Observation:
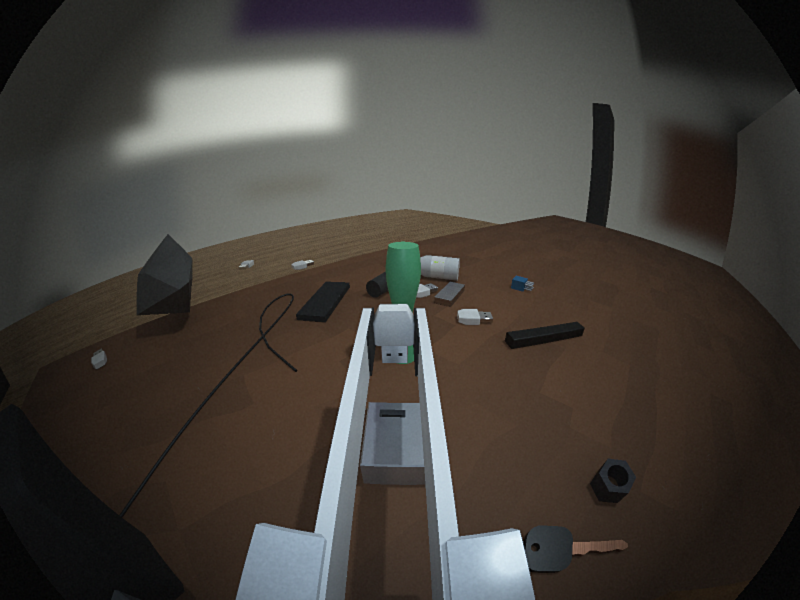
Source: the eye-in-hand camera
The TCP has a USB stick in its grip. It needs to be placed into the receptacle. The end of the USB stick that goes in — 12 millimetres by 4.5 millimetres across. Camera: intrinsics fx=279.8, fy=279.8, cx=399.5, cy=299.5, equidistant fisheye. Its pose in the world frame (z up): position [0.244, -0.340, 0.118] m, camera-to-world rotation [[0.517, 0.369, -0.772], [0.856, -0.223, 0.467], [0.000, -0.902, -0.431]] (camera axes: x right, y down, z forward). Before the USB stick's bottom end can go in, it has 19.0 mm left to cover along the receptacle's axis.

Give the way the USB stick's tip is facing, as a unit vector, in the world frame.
[-0.09, 0.06, -0.99]
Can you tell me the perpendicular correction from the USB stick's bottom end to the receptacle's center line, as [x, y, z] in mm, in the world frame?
[13.8, -9.7, 0.0]
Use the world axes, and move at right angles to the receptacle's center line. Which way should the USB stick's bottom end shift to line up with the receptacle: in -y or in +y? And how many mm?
9.7 mm -y
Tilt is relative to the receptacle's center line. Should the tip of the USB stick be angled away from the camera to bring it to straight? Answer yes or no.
no
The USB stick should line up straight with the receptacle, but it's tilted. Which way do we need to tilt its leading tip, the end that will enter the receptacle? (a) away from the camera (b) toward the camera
b
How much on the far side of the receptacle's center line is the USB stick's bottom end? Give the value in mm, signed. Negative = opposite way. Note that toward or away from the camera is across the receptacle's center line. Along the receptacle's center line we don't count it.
16.8
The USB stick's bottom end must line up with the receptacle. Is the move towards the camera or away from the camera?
towards
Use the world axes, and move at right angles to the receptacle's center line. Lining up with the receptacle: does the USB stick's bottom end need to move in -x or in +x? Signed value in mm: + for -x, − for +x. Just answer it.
-13.8
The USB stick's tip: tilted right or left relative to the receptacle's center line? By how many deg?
1° right
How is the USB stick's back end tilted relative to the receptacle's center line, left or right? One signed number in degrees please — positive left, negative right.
1
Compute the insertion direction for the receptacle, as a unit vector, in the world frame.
[0.00, 0.00, -1.00]
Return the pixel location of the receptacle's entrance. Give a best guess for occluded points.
(392, 413)
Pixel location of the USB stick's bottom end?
(394, 360)
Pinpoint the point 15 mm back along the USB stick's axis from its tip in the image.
(394, 335)
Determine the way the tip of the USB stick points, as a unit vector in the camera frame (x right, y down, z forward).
[0.01, 0.85, 0.53]
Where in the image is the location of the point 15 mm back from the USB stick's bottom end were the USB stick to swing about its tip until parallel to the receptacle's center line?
(394, 333)
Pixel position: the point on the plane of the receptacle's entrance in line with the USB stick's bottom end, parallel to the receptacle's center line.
(395, 389)
